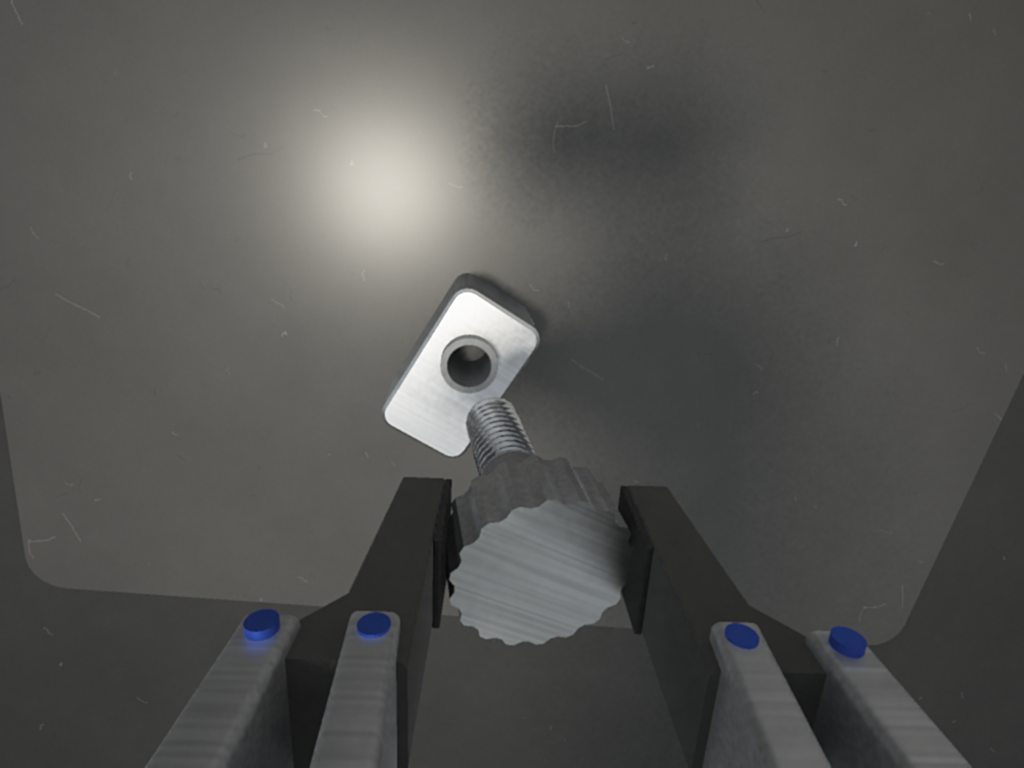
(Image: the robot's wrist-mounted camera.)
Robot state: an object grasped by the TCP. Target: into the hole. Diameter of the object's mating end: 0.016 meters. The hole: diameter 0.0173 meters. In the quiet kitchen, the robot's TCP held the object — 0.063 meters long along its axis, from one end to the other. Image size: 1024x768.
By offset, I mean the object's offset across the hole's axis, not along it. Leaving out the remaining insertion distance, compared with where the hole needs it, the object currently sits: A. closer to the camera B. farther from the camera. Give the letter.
A
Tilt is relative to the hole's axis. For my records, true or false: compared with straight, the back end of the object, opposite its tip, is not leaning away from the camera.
False
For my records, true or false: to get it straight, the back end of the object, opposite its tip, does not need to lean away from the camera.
True
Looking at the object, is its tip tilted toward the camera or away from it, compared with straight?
toward
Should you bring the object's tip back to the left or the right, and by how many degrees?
The right, 7.2°
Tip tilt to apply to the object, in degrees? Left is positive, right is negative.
-7.2°
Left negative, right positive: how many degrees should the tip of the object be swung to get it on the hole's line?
7.2°
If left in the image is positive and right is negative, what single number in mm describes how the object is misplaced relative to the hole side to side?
-6.7 mm
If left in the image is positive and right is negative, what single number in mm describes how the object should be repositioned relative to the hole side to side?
+6.7 mm
